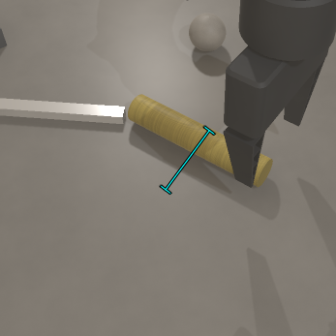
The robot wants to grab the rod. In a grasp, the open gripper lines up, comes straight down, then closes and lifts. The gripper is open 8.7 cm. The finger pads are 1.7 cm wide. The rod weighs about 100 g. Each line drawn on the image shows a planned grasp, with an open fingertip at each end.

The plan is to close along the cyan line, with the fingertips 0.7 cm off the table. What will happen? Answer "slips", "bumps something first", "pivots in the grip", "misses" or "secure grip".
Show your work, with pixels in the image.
Open fingertips: (165, 189) and (209, 130)
Way in: clear.
The fingers overlap it by 2.4 cm from their tips.
Width at the pads: 3.0 cm
Once gripped, the pads press on it head-on.
Weight: about 100 g
Center of mass: (197, 138), 0.1 cm horizontally from the middle of where it's gripped
The pads can hold that.
Answer: secure grip
